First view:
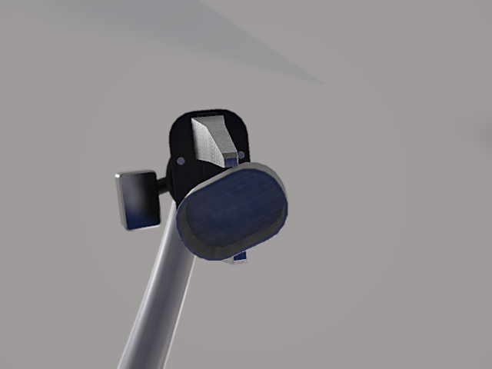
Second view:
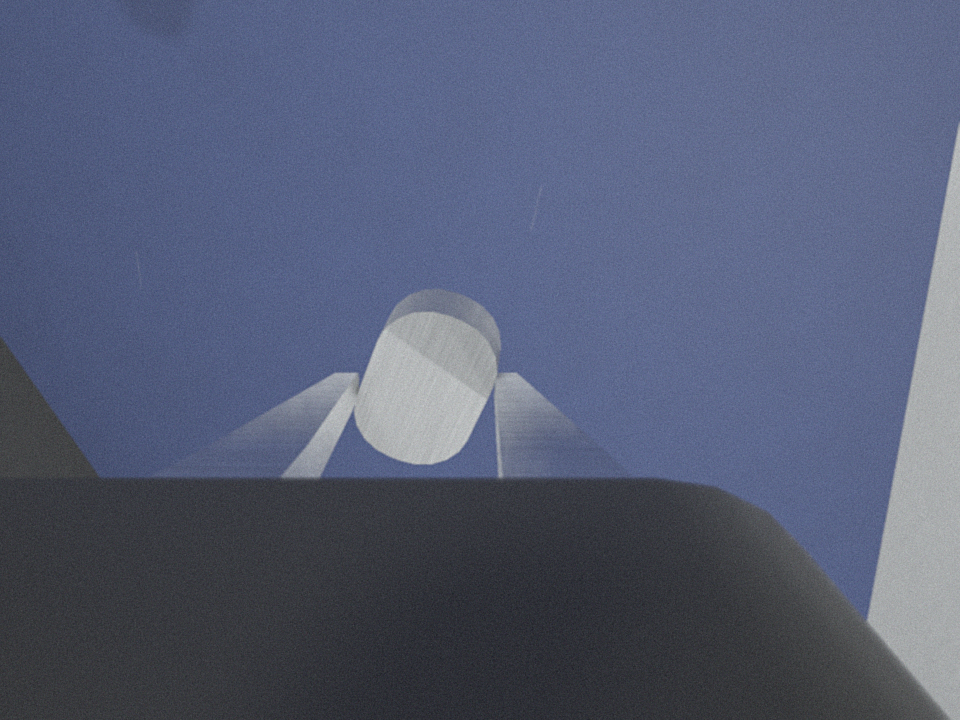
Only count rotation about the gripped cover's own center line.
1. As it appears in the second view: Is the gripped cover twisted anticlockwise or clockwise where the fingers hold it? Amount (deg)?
clockwise, 22 degrees
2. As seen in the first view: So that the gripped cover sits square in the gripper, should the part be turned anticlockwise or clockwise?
clockwise
